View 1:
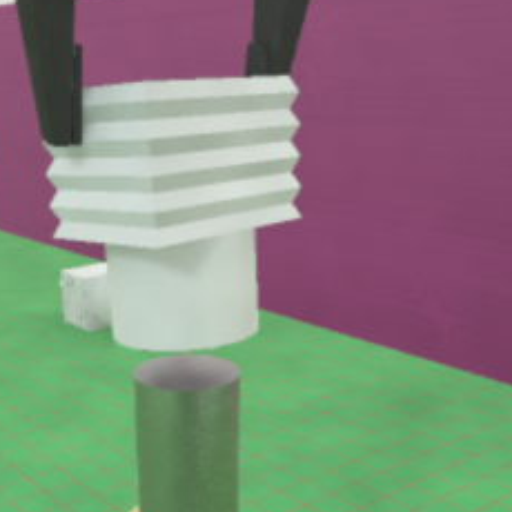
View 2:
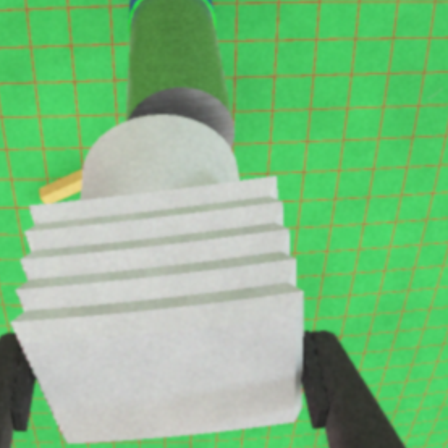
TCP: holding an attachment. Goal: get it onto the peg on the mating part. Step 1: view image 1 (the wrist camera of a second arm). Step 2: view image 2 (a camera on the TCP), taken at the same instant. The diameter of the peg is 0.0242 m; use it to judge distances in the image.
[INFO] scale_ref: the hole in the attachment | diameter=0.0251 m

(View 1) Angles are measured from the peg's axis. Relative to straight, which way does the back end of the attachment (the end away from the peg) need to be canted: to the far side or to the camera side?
Camera side
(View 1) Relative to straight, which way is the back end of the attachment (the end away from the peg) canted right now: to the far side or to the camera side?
Far side
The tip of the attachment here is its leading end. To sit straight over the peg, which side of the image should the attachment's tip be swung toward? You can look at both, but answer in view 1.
Left
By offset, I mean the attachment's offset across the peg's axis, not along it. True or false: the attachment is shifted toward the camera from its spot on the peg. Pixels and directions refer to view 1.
False
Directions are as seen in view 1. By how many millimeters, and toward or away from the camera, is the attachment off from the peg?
7.7 mm away from the camera.
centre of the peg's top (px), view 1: (186, 371)
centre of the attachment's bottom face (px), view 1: (185, 331)
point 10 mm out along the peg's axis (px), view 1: (185, 329)
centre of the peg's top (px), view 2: (179, 135)
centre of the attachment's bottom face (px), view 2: (160, 177)
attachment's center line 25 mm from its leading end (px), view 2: (163, 261)
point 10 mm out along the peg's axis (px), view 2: (181, 161)
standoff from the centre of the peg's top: 7.2 mm
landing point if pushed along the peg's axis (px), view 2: (159, 158)
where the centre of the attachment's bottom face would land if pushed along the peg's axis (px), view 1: (186, 360)
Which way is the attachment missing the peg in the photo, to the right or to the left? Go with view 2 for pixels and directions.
It's missing it to the left.
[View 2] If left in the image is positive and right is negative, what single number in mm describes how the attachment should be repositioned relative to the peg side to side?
-4.7 mm
